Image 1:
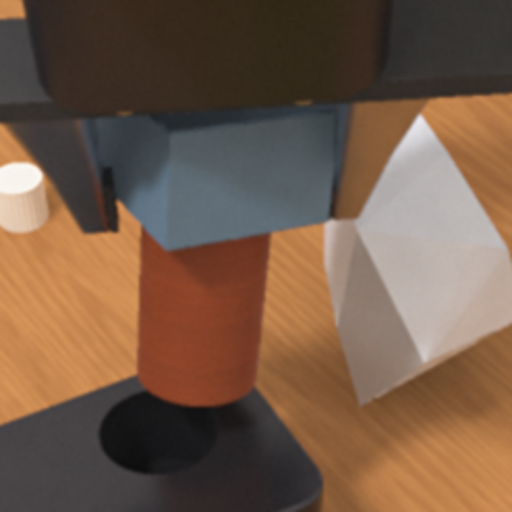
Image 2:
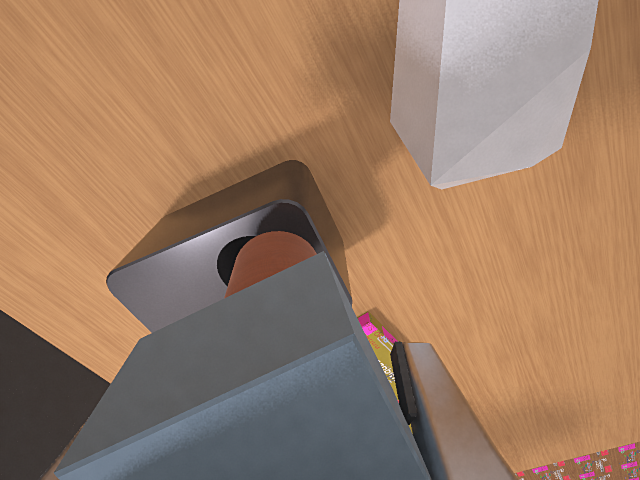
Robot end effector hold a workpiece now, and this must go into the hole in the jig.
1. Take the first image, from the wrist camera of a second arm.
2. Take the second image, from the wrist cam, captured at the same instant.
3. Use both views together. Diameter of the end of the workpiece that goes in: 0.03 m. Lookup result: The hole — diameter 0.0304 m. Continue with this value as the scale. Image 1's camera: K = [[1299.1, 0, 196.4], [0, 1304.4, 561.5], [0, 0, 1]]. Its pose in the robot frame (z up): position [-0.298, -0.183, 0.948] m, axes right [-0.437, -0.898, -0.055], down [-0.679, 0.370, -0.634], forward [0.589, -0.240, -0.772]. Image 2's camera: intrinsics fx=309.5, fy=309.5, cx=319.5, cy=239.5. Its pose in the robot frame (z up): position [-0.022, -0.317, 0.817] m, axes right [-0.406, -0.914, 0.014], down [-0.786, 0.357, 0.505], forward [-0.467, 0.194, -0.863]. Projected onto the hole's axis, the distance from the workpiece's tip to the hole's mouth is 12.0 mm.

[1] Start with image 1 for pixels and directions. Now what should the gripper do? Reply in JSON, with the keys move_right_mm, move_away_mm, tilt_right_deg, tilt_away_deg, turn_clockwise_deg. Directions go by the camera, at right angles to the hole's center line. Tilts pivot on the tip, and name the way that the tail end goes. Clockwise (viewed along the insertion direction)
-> {"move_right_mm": -10.8, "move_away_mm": -7.0, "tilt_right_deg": -7, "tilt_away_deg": -10, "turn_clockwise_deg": 0}
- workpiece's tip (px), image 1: [197, 372]
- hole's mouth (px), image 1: [158, 430]
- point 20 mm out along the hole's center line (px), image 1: [152, 371]
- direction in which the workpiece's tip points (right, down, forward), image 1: [-0.05, 0.76, 0.65]
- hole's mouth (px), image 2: [255, 269]
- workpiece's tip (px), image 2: [278, 271]
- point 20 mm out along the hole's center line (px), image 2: [246, 303]
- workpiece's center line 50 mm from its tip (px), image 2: [278, 381]
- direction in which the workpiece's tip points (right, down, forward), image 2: [-0.13, -0.35, 0.93]
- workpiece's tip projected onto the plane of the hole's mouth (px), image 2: [281, 253]
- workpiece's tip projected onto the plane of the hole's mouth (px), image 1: [199, 407]
